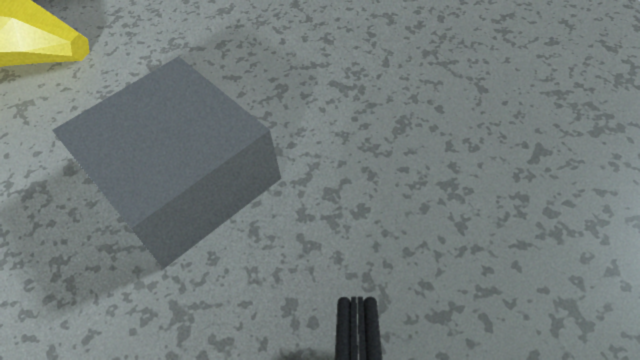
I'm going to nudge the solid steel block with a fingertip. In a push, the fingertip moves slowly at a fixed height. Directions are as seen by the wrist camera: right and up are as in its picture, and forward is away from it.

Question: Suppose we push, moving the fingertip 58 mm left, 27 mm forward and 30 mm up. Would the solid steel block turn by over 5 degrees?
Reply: Yes.

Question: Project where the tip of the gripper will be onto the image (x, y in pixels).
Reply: [176, 198]

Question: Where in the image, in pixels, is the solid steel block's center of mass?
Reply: [171, 155]

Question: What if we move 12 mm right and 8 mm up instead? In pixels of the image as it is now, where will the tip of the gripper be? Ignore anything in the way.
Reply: [400, 283]
